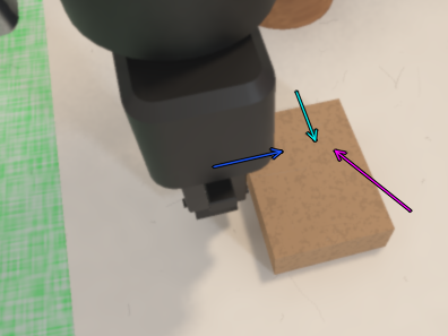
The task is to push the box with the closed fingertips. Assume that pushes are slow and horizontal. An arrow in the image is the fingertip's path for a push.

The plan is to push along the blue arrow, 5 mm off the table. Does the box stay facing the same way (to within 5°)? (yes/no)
no
